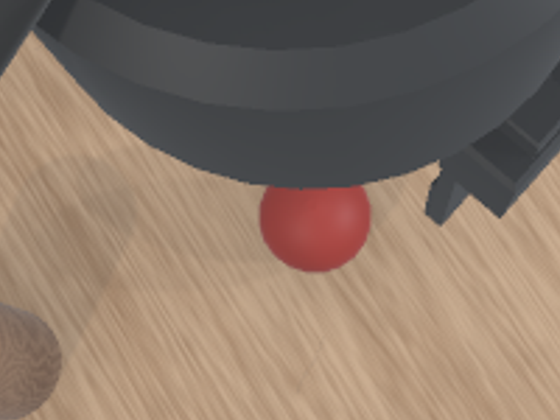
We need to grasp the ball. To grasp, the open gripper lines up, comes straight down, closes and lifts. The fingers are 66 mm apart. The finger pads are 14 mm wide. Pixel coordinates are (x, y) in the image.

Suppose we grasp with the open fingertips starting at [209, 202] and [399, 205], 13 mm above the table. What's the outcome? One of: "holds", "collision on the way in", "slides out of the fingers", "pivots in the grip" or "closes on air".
holds
